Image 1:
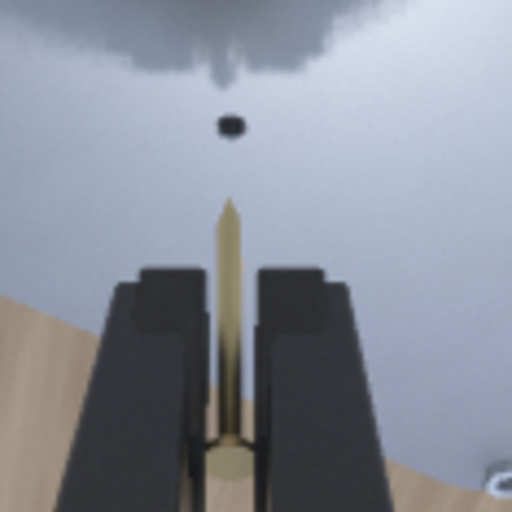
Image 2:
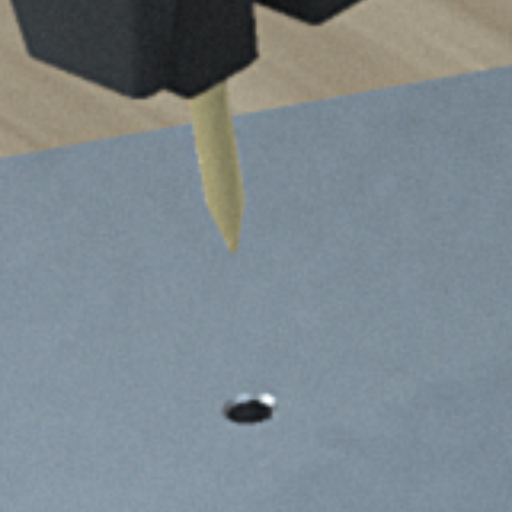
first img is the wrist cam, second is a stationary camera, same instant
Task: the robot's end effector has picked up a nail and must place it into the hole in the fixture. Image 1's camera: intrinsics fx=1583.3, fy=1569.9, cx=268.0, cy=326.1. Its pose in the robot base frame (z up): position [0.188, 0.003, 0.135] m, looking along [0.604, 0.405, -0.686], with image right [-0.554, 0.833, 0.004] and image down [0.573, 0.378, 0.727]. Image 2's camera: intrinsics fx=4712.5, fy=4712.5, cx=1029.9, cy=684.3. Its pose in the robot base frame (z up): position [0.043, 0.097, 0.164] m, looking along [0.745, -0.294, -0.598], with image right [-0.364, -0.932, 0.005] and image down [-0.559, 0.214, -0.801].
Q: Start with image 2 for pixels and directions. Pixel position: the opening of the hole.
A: (250, 408)
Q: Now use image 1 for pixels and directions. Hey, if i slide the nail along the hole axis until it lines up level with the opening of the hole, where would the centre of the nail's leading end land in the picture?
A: (230, 126)
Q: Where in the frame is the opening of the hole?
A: (230, 127)
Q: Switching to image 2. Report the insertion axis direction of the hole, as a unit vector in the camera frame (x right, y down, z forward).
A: [0.00, 0.80, 0.60]
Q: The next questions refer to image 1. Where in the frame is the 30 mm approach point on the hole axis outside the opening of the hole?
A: (226, 351)
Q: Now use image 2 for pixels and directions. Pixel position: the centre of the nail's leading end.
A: (234, 251)
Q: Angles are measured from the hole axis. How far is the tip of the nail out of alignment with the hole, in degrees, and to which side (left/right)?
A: 2 degrees, right
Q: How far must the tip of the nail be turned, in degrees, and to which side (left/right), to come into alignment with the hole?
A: 2 degrees, left
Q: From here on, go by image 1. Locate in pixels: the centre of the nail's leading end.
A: (229, 199)
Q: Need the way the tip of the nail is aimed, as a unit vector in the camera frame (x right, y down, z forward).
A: [-0.02, -0.76, 0.65]
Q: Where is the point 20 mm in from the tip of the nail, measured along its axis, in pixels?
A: (229, 363)
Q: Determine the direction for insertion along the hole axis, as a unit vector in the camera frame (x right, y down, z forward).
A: [0.00, -0.73, 0.69]
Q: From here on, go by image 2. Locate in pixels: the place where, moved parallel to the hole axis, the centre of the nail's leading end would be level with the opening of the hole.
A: (251, 409)
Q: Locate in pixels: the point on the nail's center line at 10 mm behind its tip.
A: (208, 96)
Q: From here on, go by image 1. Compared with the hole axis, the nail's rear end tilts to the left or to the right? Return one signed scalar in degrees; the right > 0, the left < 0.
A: 1
